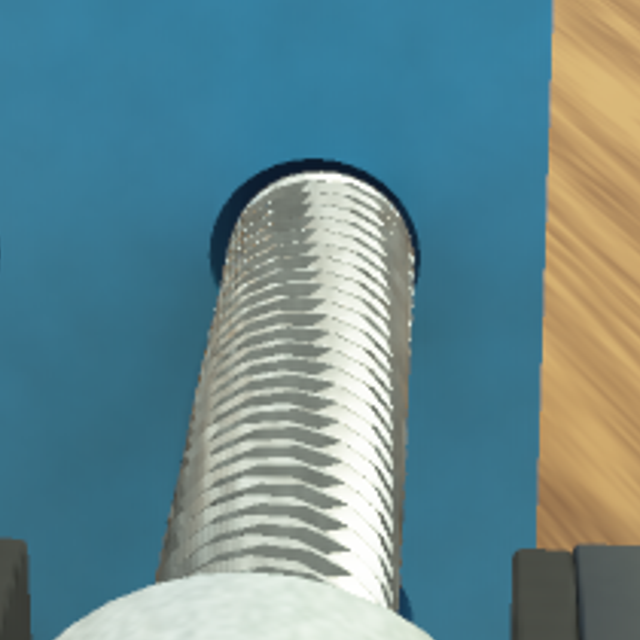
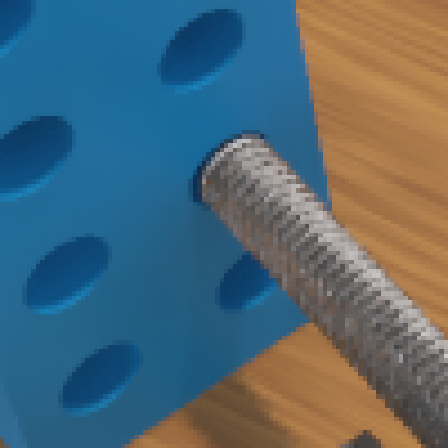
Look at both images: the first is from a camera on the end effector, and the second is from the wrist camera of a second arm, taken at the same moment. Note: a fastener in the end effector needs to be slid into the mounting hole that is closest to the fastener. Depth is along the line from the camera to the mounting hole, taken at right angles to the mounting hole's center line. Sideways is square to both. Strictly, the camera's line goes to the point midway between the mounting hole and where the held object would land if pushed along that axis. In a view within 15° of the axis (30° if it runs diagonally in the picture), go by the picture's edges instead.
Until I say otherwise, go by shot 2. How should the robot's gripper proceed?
It's lined up and straight, so push it straight in.

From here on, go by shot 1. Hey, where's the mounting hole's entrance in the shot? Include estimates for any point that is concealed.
(314, 257)

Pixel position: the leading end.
(321, 254)

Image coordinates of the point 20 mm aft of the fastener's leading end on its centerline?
(299, 420)

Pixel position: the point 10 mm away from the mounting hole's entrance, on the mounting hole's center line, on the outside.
(304, 334)

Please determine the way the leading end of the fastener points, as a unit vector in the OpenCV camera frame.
[0.01, -0.33, 0.94]

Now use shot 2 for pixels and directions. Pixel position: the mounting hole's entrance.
(230, 170)

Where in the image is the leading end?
(233, 168)

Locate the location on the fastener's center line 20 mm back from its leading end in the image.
(333, 279)

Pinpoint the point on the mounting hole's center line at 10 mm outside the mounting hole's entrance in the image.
(279, 224)

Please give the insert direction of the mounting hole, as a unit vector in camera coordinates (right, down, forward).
[-0.62, -0.56, 0.55]

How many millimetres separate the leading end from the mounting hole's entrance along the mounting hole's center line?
0.1 mm

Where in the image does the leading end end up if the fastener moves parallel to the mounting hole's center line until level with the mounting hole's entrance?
(232, 167)

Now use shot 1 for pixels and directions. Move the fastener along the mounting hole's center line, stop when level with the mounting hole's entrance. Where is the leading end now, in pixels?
(321, 253)
